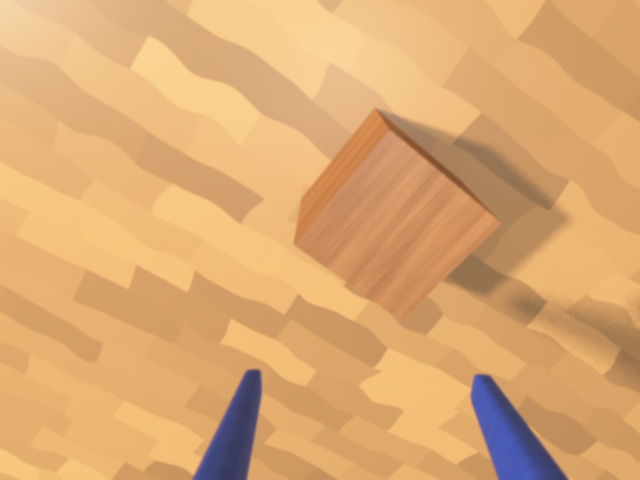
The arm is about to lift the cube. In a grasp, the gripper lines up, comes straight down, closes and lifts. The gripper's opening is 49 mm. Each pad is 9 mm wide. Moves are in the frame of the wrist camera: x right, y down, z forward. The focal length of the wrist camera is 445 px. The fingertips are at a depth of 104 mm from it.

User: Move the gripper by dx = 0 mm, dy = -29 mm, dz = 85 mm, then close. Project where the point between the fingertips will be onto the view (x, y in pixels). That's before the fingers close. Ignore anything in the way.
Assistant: (345, 251)

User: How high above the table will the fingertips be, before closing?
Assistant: 13 mm

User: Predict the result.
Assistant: A finger hits the cube on the way in.

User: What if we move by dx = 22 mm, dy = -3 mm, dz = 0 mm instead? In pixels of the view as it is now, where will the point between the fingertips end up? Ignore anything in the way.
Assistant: (461, 371)

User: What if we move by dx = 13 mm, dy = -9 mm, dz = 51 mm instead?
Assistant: (388, 310)
